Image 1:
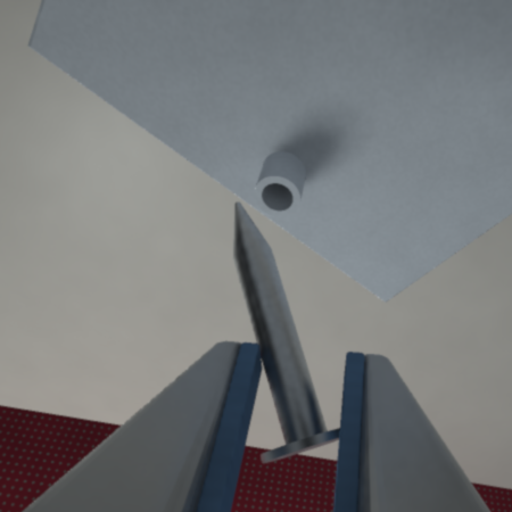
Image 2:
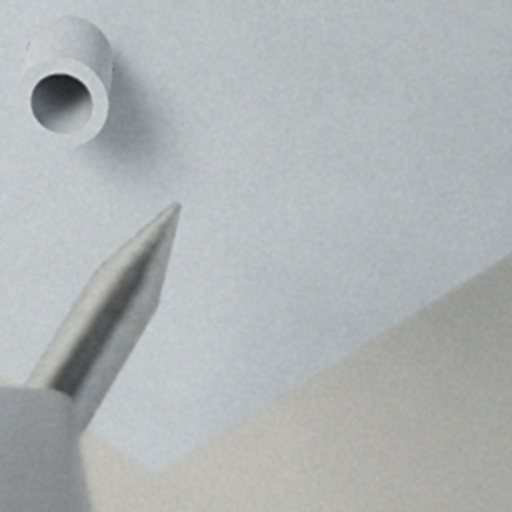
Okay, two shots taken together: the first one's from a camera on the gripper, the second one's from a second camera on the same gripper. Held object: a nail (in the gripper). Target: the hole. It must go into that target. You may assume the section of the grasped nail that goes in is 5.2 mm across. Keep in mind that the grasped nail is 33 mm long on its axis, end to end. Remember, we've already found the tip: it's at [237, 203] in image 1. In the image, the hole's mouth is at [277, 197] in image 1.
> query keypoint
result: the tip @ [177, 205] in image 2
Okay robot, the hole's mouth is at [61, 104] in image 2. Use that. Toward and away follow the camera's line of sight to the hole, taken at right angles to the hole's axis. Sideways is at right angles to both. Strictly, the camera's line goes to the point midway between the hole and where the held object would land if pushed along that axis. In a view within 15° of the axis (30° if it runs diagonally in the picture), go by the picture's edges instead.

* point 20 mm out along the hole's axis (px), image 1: [256, 274]
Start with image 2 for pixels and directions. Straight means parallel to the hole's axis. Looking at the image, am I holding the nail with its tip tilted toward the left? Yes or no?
No
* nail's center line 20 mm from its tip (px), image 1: [278, 342]
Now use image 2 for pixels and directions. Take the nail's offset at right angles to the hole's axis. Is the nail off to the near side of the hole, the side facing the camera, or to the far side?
near
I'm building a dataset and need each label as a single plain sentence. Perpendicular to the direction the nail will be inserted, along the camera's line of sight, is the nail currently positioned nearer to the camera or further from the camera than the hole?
It is positioned nearer to the camera.
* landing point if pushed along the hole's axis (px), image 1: [260, 141]
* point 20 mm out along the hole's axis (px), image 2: [35, 240]
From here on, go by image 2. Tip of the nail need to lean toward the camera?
No
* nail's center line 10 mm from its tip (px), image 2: [110, 316]
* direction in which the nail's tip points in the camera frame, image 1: [-0.30, -0.93, 0.22]
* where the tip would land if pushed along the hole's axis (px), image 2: [178, 90]
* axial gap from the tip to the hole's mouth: 17.3 mm
